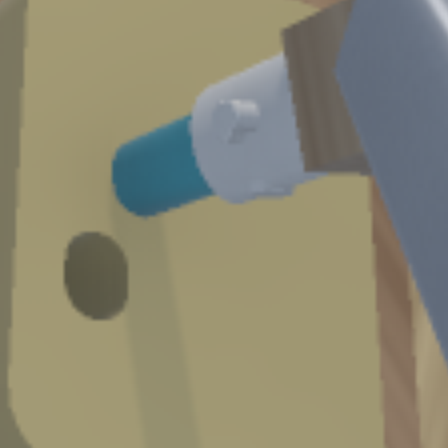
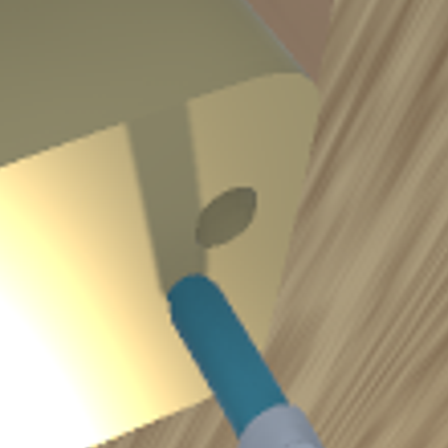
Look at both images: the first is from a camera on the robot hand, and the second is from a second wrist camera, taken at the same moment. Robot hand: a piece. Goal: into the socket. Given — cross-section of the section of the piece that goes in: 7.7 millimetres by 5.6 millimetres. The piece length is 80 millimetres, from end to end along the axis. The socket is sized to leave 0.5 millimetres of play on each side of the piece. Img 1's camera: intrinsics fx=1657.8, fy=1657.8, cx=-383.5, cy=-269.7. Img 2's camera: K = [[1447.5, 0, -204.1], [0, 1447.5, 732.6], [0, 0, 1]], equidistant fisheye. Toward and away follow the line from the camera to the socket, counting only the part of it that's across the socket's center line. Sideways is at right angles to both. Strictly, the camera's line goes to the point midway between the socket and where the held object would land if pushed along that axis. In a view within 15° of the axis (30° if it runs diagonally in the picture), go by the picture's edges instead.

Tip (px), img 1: (132, 181)
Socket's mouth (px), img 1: (96, 275)
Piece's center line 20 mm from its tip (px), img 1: (238, 139)
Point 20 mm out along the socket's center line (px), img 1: (190, 230)
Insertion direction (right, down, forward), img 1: [-0.17, 0.48, 0.86]
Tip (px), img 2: (188, 293)
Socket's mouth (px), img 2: (226, 217)
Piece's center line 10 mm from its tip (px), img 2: (233, 369)
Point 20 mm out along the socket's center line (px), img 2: (336, 380)
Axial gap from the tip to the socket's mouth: 0.4 mm
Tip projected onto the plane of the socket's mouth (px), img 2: (186, 290)
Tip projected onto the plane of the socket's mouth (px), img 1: (130, 182)
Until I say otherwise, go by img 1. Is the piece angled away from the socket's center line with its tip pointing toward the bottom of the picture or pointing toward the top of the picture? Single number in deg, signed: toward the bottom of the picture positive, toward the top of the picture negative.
-3.7
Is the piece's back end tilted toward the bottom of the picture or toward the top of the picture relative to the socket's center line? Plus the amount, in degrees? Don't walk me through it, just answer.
3.7° down
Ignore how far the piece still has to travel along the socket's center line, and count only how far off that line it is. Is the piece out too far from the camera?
Yes
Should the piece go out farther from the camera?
No
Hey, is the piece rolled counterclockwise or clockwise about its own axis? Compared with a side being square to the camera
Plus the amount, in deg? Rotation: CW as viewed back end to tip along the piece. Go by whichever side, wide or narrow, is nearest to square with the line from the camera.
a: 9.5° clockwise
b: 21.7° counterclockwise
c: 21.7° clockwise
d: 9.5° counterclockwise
c
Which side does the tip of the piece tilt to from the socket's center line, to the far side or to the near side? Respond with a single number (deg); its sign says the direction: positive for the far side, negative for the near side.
-1.0
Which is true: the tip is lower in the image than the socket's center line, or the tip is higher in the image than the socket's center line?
Higher
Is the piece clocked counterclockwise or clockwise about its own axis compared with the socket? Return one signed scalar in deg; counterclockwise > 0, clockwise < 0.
9.9
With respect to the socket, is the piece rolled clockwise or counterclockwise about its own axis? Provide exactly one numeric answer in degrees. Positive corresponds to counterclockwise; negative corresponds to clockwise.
9.9
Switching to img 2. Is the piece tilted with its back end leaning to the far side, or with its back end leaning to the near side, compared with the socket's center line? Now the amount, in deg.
3.4° to the near side
